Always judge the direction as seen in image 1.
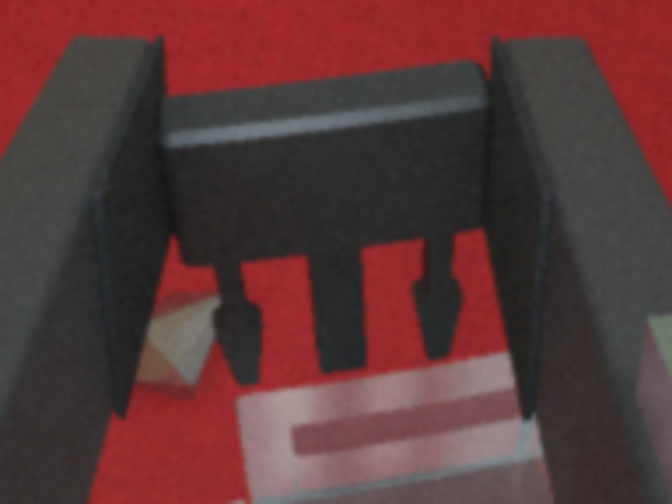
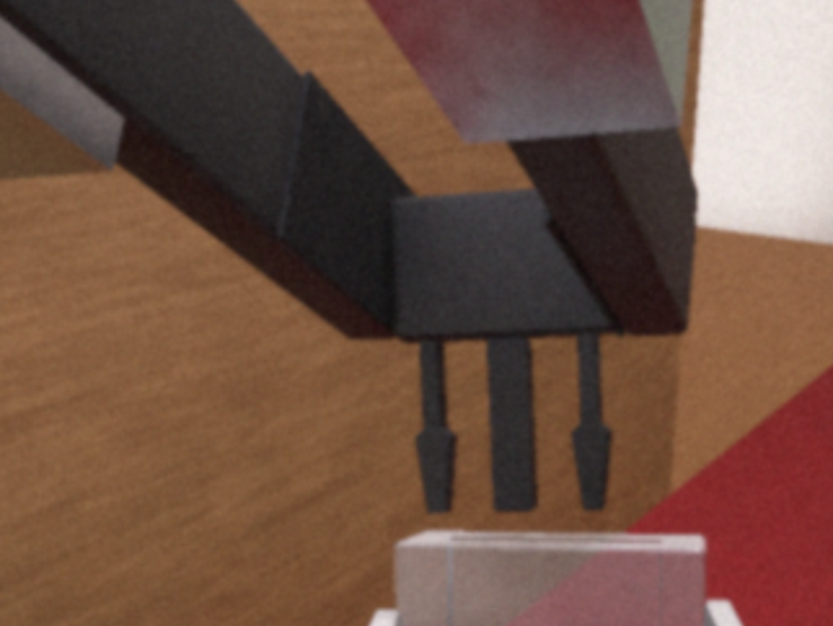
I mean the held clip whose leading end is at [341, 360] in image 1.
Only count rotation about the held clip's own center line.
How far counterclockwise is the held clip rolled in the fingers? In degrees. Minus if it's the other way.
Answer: 8
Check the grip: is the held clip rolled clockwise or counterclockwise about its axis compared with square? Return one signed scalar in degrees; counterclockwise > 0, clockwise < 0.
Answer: 8
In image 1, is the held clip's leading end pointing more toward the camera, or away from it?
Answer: Away
